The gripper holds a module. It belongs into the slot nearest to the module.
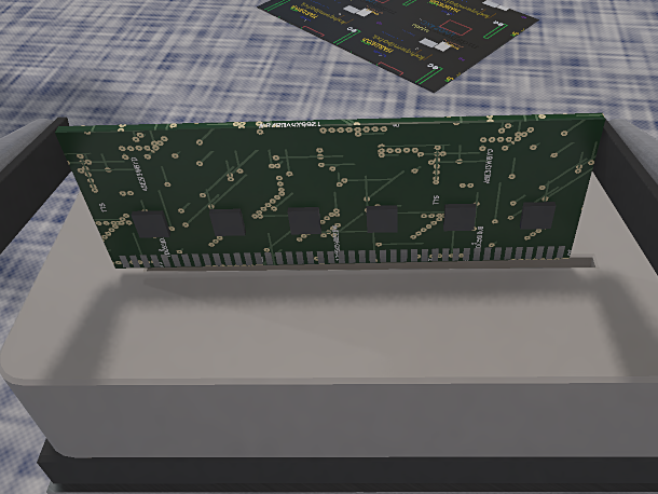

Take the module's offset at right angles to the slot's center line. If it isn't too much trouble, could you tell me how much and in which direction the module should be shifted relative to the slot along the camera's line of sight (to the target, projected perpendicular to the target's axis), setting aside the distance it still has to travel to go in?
1.4 mm away from the camera
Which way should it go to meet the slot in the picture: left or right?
Right
